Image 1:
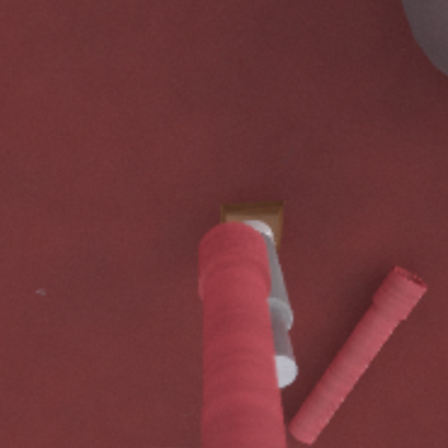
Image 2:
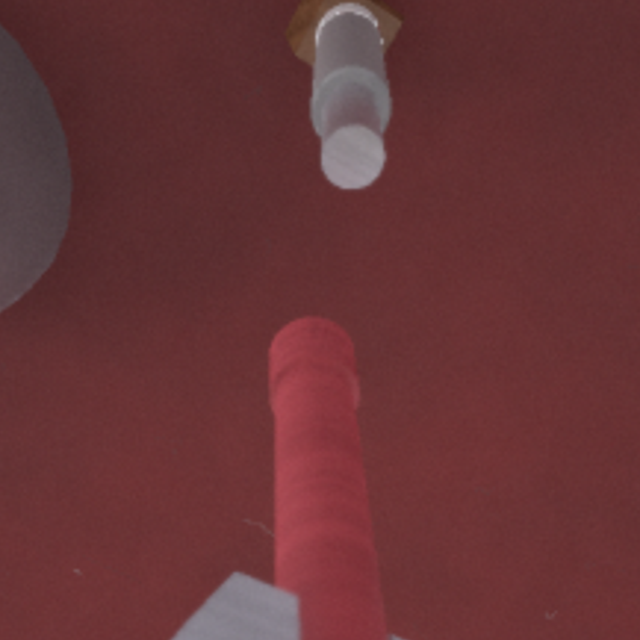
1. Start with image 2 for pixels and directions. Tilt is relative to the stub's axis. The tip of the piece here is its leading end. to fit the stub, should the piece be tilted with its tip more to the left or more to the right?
right

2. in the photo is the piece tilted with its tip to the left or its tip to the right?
left

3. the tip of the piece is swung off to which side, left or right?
left

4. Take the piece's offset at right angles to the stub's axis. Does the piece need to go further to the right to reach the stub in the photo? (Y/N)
Y

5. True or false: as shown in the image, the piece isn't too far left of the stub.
False

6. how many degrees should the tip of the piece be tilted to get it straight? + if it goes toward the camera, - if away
+3°

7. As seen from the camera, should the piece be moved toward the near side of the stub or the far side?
near
